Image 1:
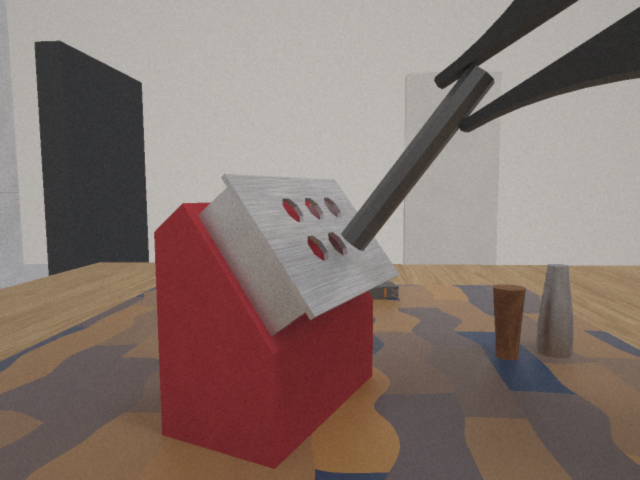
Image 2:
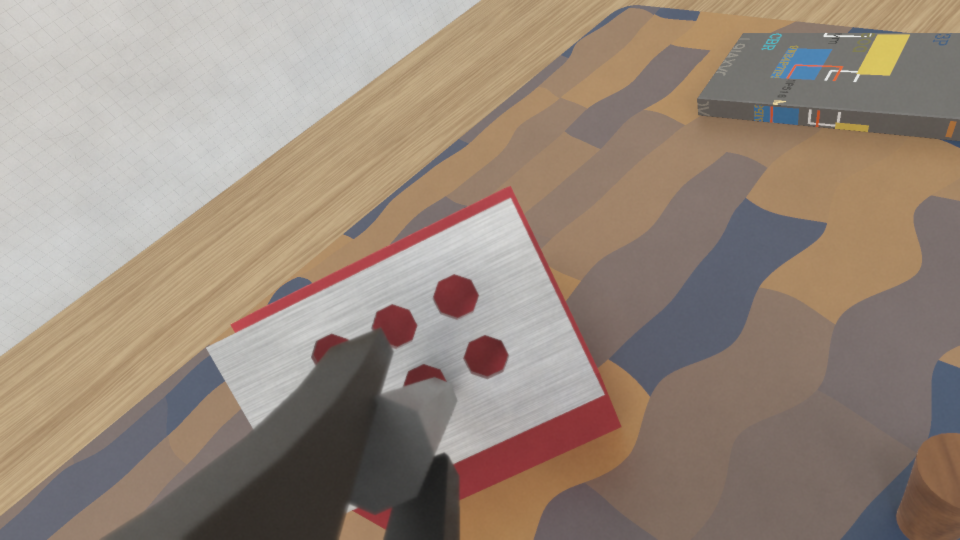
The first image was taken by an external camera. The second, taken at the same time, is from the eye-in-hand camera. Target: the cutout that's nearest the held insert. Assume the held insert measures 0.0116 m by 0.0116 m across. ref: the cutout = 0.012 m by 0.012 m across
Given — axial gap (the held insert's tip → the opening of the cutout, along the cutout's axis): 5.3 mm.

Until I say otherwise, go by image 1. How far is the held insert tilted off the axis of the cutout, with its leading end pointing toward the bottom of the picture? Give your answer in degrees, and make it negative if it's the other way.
15

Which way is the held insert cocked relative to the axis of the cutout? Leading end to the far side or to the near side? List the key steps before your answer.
If it were straight, the held insert would be seen about 68° from end-on
It's seen about 80° from end-on
Its tail end leans 80 - 68 = 12° to the far side, so its leading end points to the near side
=> near side

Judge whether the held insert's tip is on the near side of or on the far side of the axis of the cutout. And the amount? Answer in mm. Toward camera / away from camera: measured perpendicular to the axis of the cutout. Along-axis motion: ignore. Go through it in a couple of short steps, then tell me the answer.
Image 1: leading end at x=352, y=242, cutout at x=337, y=243
Image 2: leading end at x=434, y=400, cutout at x=425, y=385
Let g be the gap along the axis, d the offset away from image 1's camera, and s the offset downward in image 1
s ≈ 3.6 mm
In image 1 it looks 5.3 mm out along the axis: 0.92 g + 0.4 d = 5.3
In image 2 it looks 3.1 mm out along the axis: 0.37 g - 0.74 d + 0.57 s = 3.1
Solving: g = 5.2 mm, d = 1.2 mm
=> 1.2 mm to the far side
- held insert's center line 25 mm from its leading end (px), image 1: x=387, y=197
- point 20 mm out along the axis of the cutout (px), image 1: x=371, y=217
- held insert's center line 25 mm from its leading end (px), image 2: x=426, y=407
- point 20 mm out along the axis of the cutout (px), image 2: x=416, y=416
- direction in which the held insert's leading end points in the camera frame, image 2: [-0.01, 0.19, 0.98]
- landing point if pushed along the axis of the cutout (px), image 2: x=436, y=393
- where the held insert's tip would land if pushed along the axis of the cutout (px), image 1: x=343, y=249

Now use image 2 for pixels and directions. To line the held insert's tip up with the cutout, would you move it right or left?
left

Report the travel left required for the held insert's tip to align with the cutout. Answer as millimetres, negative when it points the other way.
3.5

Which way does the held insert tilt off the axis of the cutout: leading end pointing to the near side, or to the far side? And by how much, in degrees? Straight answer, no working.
19 degrees to the far side
